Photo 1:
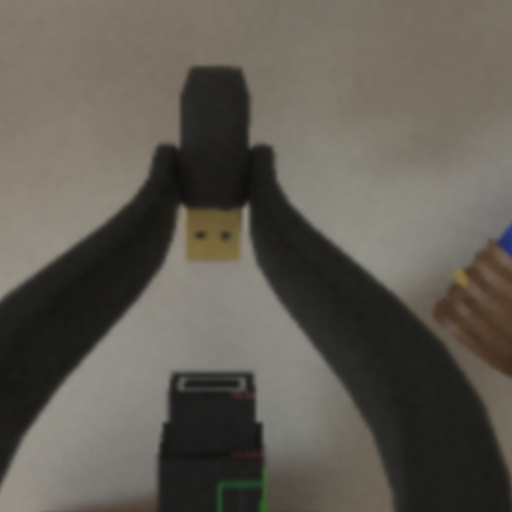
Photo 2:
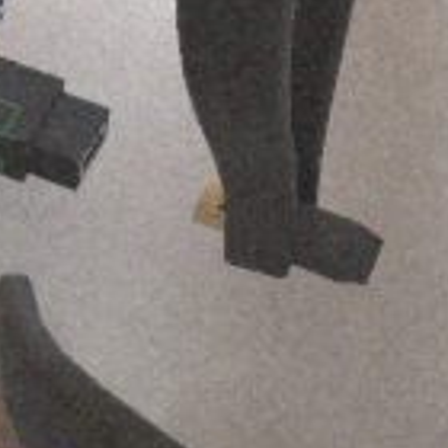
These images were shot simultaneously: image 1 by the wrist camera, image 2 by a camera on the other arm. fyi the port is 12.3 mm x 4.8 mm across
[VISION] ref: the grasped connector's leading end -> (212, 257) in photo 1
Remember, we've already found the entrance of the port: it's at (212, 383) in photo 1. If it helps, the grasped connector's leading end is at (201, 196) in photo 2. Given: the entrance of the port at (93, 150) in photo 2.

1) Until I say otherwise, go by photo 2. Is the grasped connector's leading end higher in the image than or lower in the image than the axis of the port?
lower

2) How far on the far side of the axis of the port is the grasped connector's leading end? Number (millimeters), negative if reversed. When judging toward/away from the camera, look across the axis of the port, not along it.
1.6

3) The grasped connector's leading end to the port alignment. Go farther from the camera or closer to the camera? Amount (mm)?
1.6 mm closer

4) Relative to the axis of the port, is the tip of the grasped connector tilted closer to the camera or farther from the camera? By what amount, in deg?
1° farther

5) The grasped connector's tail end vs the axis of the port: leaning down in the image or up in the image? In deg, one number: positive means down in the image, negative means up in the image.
0
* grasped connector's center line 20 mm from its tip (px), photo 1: (214, 167)
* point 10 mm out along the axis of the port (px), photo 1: (212, 340)
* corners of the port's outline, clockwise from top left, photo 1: (184, 378), (240, 379), (240, 389), (183, 389)
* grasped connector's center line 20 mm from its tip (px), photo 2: (283, 228)
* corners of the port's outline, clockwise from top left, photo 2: (104, 126), (102, 139), (82, 174), (83, 161)
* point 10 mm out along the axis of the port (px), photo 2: (131, 164)
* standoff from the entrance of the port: 28.0 mm
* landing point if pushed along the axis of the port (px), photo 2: (92, 155)
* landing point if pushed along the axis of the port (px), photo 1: (212, 379)

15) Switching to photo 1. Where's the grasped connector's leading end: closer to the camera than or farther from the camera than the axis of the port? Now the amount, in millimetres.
2.0 mm farther

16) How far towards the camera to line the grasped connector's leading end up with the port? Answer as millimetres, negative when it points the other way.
2.0
